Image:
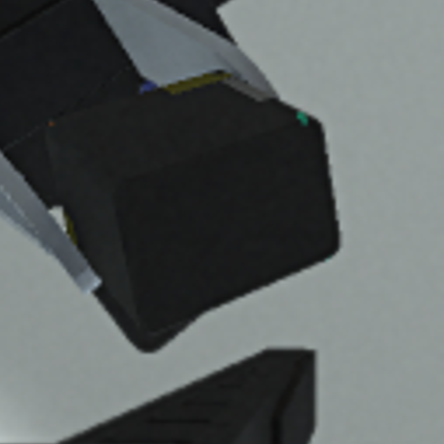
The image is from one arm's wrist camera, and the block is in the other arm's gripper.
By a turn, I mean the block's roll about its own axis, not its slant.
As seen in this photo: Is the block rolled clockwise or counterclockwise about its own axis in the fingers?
Clockwise

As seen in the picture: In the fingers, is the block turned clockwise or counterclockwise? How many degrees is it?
20° clockwise
